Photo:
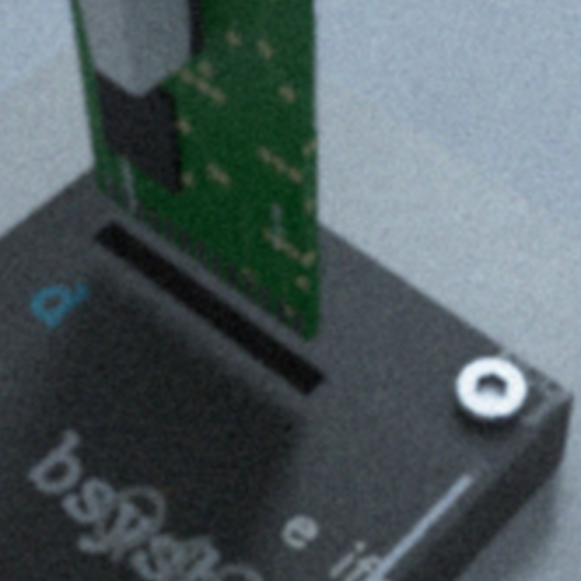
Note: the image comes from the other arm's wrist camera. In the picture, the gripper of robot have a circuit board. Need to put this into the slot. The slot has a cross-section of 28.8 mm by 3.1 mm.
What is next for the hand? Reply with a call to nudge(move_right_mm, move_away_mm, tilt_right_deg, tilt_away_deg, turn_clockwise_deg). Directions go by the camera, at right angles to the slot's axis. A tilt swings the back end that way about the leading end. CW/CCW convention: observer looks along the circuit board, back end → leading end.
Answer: nudge(-0.3, -0.2, 0, 0, 0)
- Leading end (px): [205, 261]
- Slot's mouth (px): [206, 305]
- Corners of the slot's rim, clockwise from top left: [90, 237], [113, 219], [329, 376], [307, 398]
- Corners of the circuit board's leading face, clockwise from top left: [97, 192], [109, 183], [320, 334], [308, 345]
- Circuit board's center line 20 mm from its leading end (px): [192, 113]
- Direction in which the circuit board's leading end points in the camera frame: [-0.01, 0.70, 0.71]
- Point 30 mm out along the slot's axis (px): [186, 85]
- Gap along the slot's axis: 6.4 mm
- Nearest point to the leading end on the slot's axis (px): [202, 262]
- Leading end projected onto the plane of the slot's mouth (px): [209, 303]
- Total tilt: 0°
